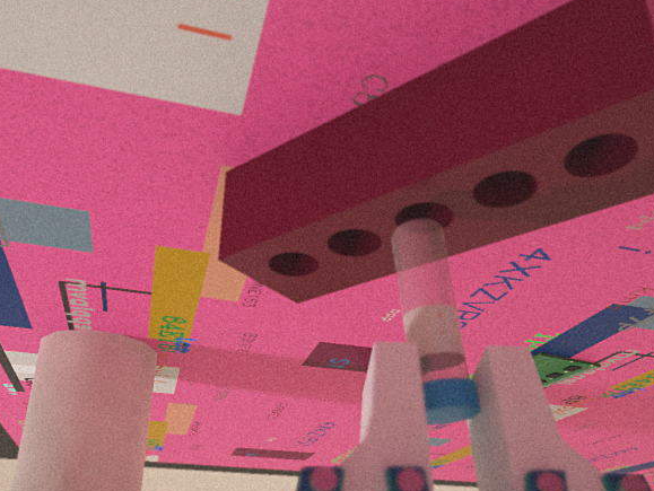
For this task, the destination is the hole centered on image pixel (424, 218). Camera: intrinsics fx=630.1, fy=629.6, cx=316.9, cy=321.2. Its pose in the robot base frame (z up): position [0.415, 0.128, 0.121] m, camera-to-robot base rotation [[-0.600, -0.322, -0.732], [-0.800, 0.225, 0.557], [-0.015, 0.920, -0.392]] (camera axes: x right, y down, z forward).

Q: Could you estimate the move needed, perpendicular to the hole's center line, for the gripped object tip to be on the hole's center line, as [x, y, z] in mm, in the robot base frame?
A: [-8.3, 1.9, 0.0]
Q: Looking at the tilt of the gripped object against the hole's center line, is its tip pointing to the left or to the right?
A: Left
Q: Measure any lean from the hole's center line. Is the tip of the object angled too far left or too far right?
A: Too far left
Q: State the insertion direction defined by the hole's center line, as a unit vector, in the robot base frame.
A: [0.00, 0.00, -1.00]
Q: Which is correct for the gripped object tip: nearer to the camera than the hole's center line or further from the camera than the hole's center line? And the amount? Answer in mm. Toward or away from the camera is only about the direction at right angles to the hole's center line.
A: 8.3 mm nearer
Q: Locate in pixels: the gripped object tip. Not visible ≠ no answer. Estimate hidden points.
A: (416, 231)
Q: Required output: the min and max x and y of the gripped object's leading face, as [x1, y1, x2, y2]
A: [394, 218, 439, 243]
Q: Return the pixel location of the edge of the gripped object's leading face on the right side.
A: (439, 227)
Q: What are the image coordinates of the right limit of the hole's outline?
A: (454, 216)
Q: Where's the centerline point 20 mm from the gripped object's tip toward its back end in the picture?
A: (428, 305)
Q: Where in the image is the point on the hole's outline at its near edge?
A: (423, 202)
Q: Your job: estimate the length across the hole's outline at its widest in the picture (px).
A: 60
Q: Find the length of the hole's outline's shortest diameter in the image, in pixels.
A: 31
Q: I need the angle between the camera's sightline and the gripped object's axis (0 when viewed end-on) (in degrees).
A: 60
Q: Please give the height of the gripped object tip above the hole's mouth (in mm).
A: 8.6
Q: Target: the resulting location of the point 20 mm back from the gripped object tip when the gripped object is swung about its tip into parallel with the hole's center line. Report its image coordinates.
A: (420, 306)
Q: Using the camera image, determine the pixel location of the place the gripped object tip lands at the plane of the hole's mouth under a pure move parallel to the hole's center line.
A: (414, 201)
